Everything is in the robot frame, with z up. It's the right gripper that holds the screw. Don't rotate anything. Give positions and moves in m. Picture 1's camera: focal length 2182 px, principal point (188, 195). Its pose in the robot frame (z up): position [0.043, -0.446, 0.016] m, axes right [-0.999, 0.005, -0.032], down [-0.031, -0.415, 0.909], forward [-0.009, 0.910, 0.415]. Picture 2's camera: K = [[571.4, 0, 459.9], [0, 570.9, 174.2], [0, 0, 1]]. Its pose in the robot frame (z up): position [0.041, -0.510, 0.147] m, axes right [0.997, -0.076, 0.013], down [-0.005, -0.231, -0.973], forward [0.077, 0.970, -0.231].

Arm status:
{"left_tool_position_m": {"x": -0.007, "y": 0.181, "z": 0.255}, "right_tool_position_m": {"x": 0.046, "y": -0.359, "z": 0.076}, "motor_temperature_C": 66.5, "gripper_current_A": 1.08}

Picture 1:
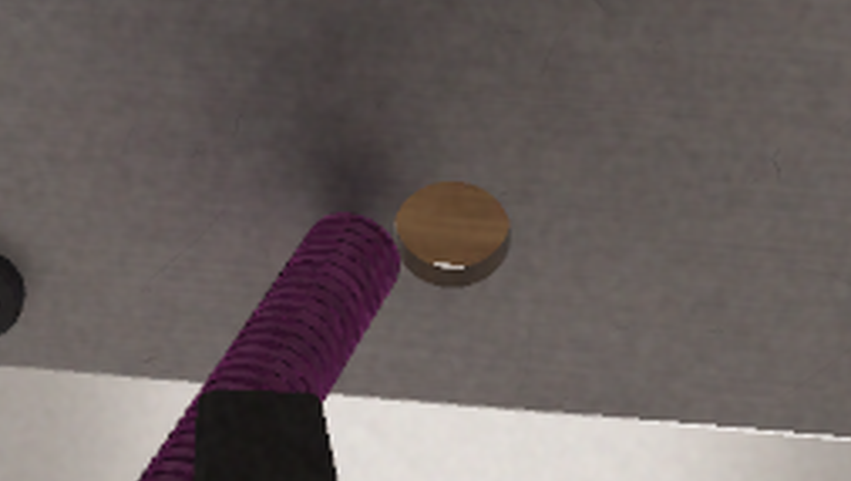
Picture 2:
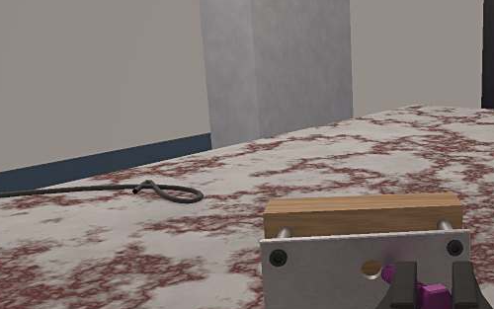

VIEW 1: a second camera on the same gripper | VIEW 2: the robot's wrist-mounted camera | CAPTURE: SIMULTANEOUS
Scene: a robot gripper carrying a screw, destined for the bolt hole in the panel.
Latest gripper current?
1.08 A
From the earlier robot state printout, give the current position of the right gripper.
{"x": 0.046, "y": -0.359, "z": 0.076}
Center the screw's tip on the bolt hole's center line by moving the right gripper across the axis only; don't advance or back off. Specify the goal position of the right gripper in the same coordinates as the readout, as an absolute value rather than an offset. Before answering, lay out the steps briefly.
Now at {"x": 0.046, "y": -0.359, "z": 0.076}
Move by {"x": -0.006, "y": -0.001, "z": 0.000}
x: 0.046 - 0.006 = 0.040
y: -0.359 - 0.001 = -0.360
z: 0.076 + 0.000 = 0.076
=> {"x": 0.040, "y": -0.360, "z": 0.076}
